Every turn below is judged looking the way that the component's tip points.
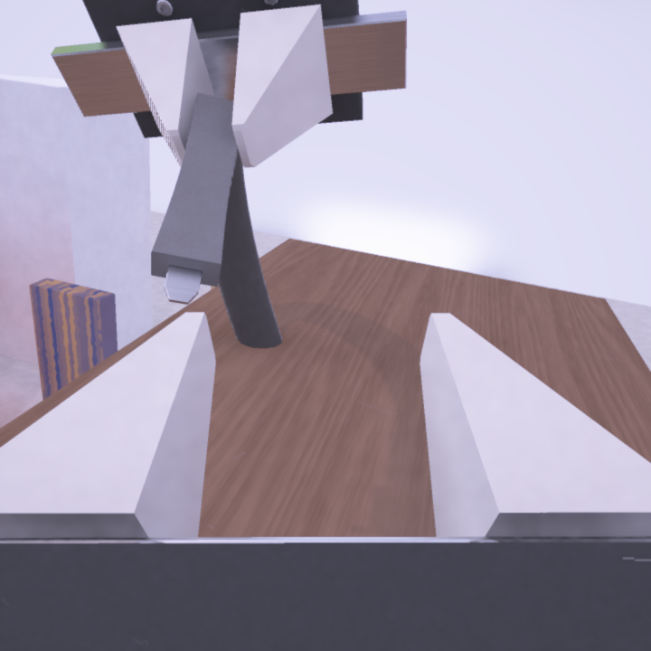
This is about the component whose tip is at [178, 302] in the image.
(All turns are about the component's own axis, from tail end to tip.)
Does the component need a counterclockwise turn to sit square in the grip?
no

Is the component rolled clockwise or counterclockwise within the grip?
counterclockwise
